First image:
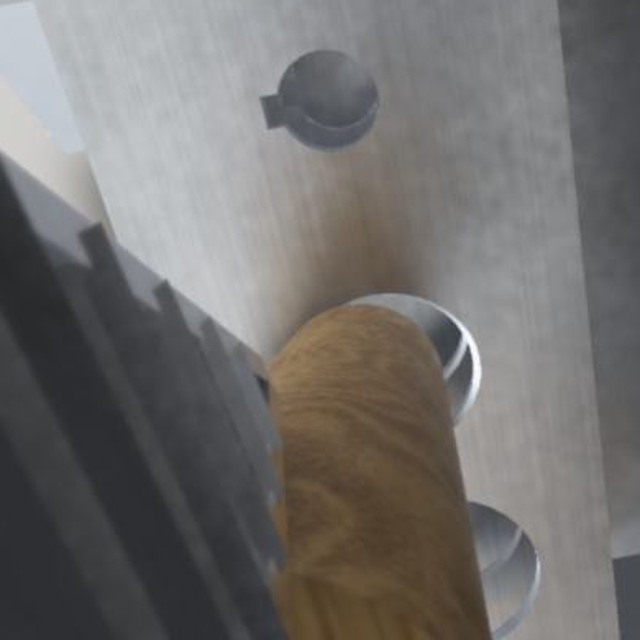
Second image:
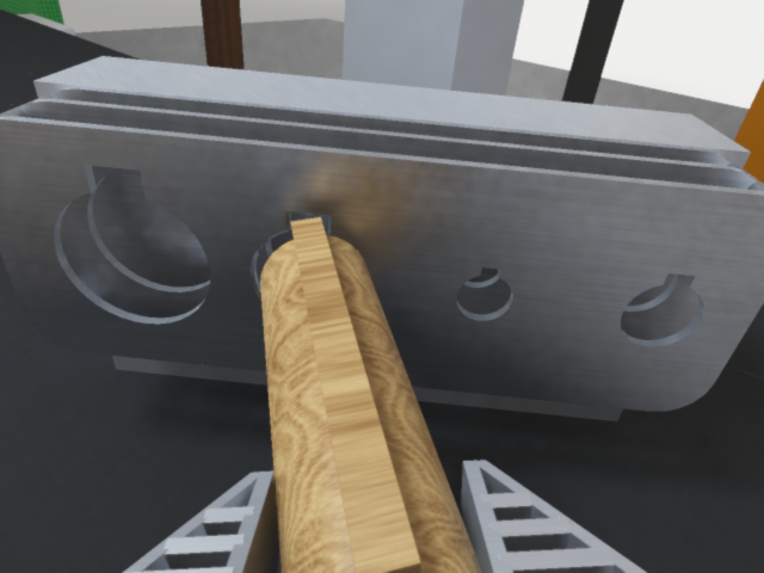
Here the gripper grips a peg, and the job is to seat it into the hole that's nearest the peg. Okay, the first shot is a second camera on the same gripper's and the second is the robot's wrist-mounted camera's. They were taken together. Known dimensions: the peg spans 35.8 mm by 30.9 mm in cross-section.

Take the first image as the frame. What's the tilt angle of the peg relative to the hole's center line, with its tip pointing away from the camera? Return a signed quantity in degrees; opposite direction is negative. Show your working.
If it were straight, the peg would be seen about 32° from end-on
It's seen about 15° from end-on
Its tail end leans 32 - 15 = 17° closer to the camera, so its tip points farther from the camera
Final answer: 17

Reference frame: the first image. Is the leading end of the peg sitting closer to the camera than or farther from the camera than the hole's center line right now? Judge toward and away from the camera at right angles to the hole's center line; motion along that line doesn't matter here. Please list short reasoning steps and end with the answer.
The first image: tip at [361, 386], hole at [389, 377]
The second image: tip at [315, 281], hole at [308, 280]
Let g be the gap along the axis, d the offset away from the first image's camera, and s the offset to the right in the first image
s ≈ -5.3 mm
In the first image it looks 1.5 mm out along the axis: 0.51 g + 0.86 d + 0.03 s = 1.5
In the second image it looks 1.9 mm across the axis (right is positive): -1.0 d + 0.06 s = 1.9
Solving: g = 7.0 mm, d = -2.2 mm
Final answer: Closer

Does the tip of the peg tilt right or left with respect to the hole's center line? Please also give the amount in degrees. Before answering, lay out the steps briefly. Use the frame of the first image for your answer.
Tip at [361, 386]
50 mm back along its center line: [329, 502]
If it were straight, that would be at [351, 613]
The difference has a component of 21.6 px left
At about 8.72 px/mm, that's 21.6 / 8.72 = 2.5 mm
Its tail end leans asin(2.5 / 50) = 3° that way, so its tip points right
Final answer: Right, 3 degrees

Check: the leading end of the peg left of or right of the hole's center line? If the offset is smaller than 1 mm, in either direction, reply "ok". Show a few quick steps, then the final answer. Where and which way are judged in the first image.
Tip at [361, 386], hole at [389, 377]
Gap along the axis ≈ 6.9 mm
Pushed straight in, it lands at [361, 367]
Its miss has a component of 27.3 px left
Scale that way ≈ 5.17 px/mm
Offset = 27.3 / 5.17 = 5.3 mm
Final answer: Left

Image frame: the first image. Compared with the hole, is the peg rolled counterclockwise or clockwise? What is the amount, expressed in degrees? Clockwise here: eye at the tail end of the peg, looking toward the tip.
Counterclockwise, 7 degrees
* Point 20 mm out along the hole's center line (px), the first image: [390, 439]
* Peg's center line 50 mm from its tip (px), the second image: [344, 413]
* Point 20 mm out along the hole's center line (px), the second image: [295, 320]
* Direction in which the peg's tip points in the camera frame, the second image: [-0.23, -0.57, 0.79]
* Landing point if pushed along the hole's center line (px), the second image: [319, 268]

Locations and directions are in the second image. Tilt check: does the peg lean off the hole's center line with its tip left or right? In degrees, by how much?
Left, 17 degrees

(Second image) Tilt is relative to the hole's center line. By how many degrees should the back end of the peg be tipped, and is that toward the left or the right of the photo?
17°, toward the left.
